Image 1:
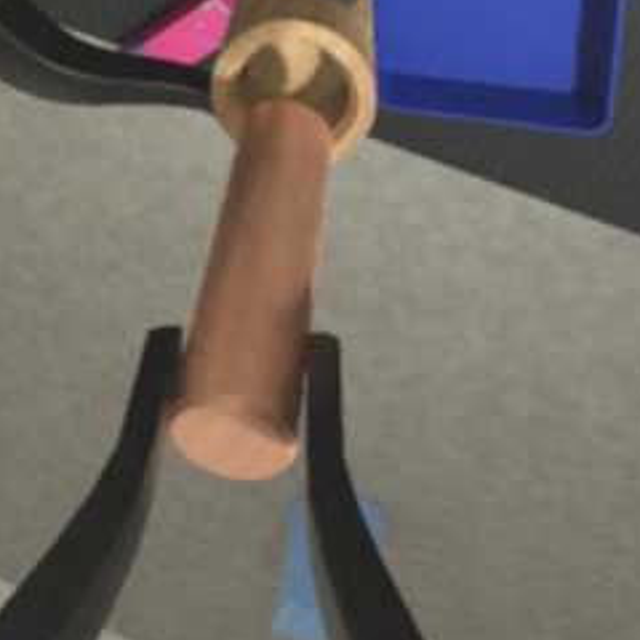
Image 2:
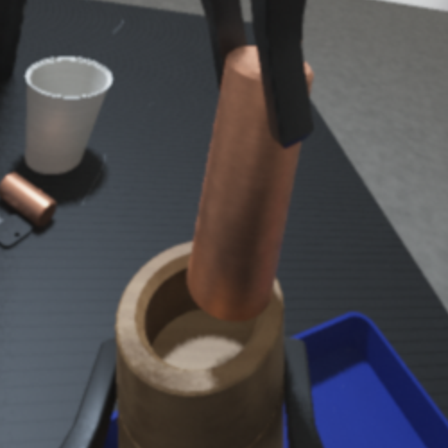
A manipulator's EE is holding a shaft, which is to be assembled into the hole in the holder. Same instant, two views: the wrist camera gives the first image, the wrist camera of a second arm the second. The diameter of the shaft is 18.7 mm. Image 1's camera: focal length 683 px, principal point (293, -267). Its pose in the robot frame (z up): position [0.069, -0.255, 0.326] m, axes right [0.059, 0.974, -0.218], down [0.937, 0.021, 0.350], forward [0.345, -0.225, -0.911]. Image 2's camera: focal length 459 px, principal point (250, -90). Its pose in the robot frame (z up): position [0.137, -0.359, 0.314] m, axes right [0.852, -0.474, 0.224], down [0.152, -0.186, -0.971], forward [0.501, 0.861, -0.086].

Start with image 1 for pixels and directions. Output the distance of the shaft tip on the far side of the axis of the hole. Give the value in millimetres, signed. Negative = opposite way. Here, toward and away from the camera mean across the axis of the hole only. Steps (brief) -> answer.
Image 1: tip at (287, 130), hole at (292, 97)
Image 2: tip at (229, 284), hole at (201, 302)
Let g be the gap along the axis, d the offset away from image 1's camera, and s the offset to the right in image 1
s ≈ -0.1 mm
In image 1 it looks 6.1 mm out along the axis: 0.62 g + 0.79 d = 6.1
In image 2 it looks 6.0 mm across the axis (right is positive): 0.97 d - 0.24 s = 6.0
Solving: g = 2.0 mm, d = 6.2 mm
Answer: 6.2
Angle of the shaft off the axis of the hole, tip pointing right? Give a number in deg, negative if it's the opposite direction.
3
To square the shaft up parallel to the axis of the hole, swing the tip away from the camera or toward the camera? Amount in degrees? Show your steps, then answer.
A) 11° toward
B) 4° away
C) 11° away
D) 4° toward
If it were straight, the shaft would be seen about 40° from end-on
It's seen about 51° from end-on
Its tail end leans 51 - 40 = 11° away from the camera, so its tip points toward the camera
Answer: C
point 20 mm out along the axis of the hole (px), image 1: (282, 174)
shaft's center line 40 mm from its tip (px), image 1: (245, 359)
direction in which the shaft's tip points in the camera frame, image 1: [0.15, -0.34, 0.93]
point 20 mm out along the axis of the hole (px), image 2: (200, 212)
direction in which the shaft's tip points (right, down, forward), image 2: [-0.18, 0.98, 0.04]
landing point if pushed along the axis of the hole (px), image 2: (229, 293)
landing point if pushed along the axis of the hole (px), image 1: (288, 123)
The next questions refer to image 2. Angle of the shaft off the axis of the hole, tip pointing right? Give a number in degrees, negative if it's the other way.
-11
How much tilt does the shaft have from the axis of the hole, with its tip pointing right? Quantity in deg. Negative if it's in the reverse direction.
-11
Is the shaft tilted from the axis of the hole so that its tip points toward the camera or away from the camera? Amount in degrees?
0°
